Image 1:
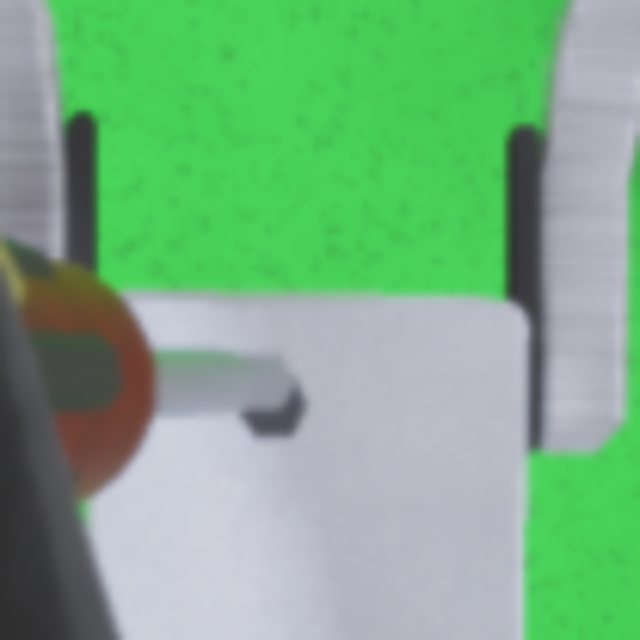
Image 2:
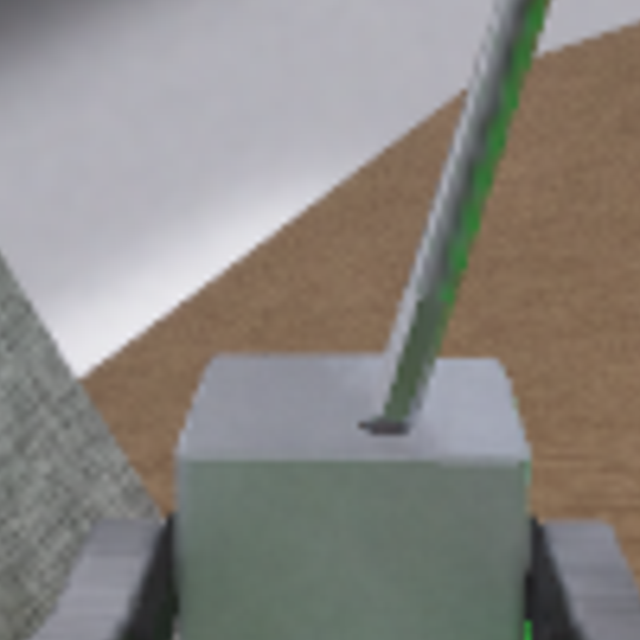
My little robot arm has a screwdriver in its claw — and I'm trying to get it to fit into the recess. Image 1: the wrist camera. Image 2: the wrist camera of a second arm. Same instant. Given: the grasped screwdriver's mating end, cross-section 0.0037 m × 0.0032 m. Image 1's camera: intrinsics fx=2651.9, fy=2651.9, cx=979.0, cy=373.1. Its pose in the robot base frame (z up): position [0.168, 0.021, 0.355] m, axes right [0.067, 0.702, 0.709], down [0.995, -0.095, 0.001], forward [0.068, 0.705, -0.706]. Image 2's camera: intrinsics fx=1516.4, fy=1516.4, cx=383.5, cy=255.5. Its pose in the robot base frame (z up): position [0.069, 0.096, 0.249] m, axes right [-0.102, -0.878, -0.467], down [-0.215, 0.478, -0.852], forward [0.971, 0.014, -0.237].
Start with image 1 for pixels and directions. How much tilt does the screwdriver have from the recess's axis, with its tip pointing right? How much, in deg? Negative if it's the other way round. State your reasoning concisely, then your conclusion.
Tip at (266, 381)
30 mm back along its center line: (109, 384)
If it were straight, that would be at (282, 411)
The difference has a component of 172.2 px left
At about 21.24 px/mm, that's 172.2 / 21.24 = 8.1 mm
Its tail end leans asin(8.1 / 30) = 16° that way, so its tip points right
Answer: 16

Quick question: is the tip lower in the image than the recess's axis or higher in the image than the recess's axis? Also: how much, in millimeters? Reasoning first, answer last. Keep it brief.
Tip at (266, 381), recess at (271, 406)
Gap along the axis ≈ 1.3 mm
Pushed straight in, it lands at (265, 380)
Its miss has a component of 26.0 px up in the image
Scale that way ≈ 16.46 px/mm
Offset = 26.0 / 16.46 = 1.6 mm
Answer: 1.6 mm higher

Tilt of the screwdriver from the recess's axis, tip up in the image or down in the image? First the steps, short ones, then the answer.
Tip at (266, 381)
30 mm back along its center line: (109, 384)
If it were straight, that would be at (282, 411)
The difference has a component of 28.8 px up in the image
At about 20.34 px/mm, that's 28.8 / 20.34 = 1.4 mm
Its tail end leans asin(1.4 / 30) = 3° that way, so its tip points down in the image
Answer: Down

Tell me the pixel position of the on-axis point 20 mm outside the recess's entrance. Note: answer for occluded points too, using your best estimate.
(281, 428)

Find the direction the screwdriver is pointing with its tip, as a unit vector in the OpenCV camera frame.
[-0.01, 0.00, 1.00]

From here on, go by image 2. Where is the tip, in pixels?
(392, 415)

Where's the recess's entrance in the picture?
(387, 425)

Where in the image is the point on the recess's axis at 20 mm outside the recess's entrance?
(390, 163)

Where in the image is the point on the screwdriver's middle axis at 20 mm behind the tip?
(472, 162)

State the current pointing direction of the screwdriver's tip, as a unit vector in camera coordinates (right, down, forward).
[-0.28, 0.93, 0.24]

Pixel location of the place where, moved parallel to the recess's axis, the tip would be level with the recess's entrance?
(392, 431)
